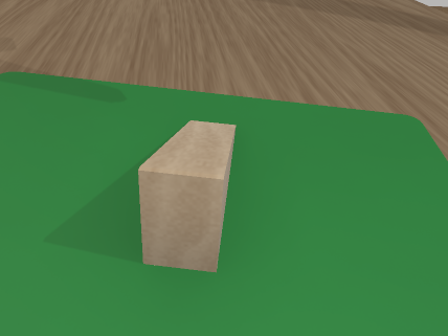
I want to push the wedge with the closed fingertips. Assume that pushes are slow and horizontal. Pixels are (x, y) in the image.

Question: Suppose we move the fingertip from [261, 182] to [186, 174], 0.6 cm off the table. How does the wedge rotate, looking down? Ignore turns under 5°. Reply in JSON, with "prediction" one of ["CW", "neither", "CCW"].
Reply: {"prediction": "CCW"}
